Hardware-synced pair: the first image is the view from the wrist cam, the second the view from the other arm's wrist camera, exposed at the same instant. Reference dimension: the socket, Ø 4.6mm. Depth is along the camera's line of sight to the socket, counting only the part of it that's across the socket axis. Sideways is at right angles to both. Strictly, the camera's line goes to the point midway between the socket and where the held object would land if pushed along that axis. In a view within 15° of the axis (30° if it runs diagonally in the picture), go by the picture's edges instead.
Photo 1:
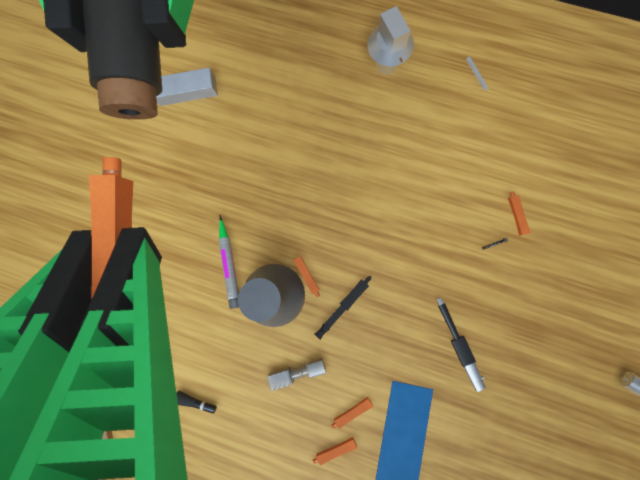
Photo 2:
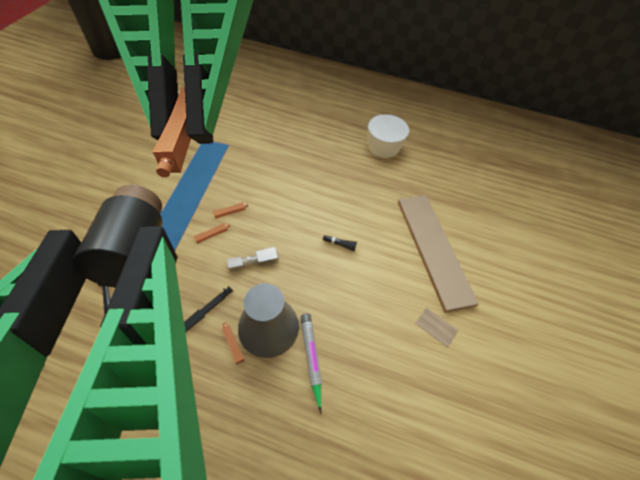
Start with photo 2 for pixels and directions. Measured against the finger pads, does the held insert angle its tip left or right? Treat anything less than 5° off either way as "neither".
neither
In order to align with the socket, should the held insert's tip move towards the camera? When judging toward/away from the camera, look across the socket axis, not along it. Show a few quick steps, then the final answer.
Photo 2: tip at (162, 173), socket at (138, 201)
Photo 1: tip at (112, 158), socket at (129, 112)
Let g be the gap along the axis, d the offset away from photo 2's camera, and s the offset to the right in photo 2
s ≈ 2.9 mm
In photo 2 it looks 10.7 mm out along the axis: 0.74 g - 0.67 d + 0.01 s = 10.7
In photo 1 it looks 10.9 mm out along the axis: 0.96 g + 0.14 d + 0.24 s = 10.9
Solving: g = 11.2 mm, d = -3.6 mm
Answer: no
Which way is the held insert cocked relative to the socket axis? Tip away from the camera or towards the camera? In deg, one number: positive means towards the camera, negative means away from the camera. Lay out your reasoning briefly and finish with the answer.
Tip at (162, 173)
20 mm back along its center line: (179, 132)
If it were straight, that would be at (177, 135)
The difference has a component of 3.5 px towards the camera
At about 2.41 px/mm, that's 3.5 / 2.41 = 1.5 mm
Its tail end leans asin(1.5 / 20) = 4° that way, so its tip points away from the camera
Answer: -4
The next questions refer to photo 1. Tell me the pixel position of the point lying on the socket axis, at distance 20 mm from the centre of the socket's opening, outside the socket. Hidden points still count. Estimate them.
(135, 195)
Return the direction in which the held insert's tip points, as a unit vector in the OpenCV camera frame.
[-0.01, -1.00, 0.01]
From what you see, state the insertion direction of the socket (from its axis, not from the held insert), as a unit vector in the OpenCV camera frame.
[-0.05, -1.00, -0.05]
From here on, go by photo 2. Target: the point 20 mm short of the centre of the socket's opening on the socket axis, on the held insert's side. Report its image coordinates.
(157, 159)
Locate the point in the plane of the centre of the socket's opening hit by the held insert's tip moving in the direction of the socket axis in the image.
(152, 198)
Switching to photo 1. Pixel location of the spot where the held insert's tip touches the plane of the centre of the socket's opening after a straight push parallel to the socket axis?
(108, 111)
